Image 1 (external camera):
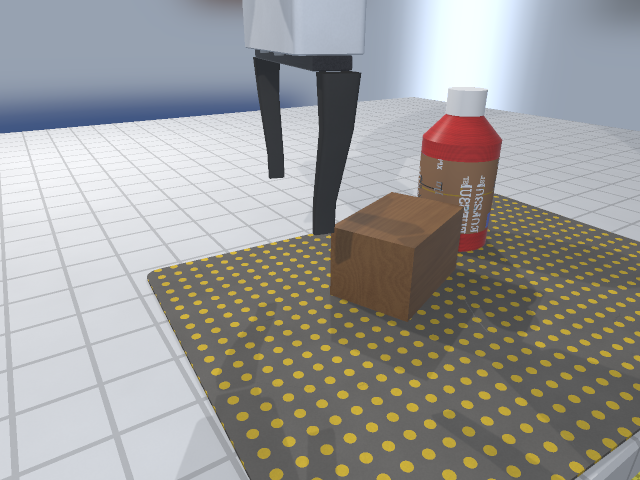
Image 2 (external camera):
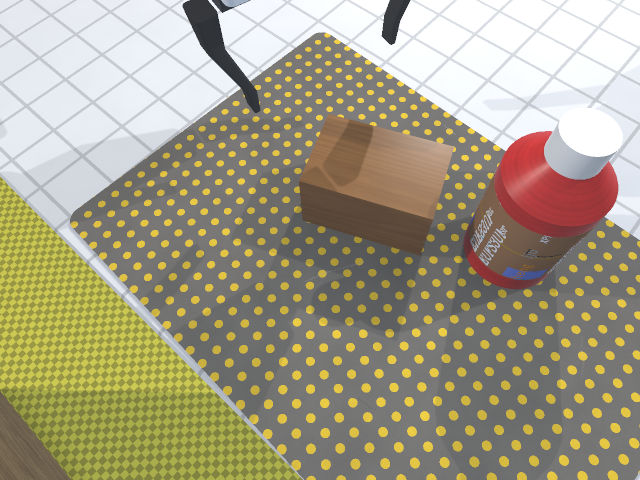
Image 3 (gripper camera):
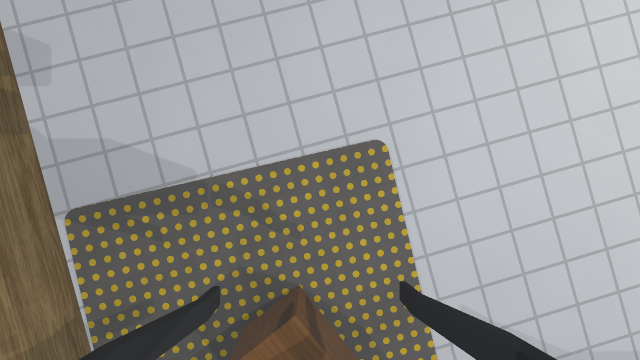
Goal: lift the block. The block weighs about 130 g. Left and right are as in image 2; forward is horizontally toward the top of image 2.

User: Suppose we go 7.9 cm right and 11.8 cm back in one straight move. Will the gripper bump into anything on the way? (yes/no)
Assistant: yes
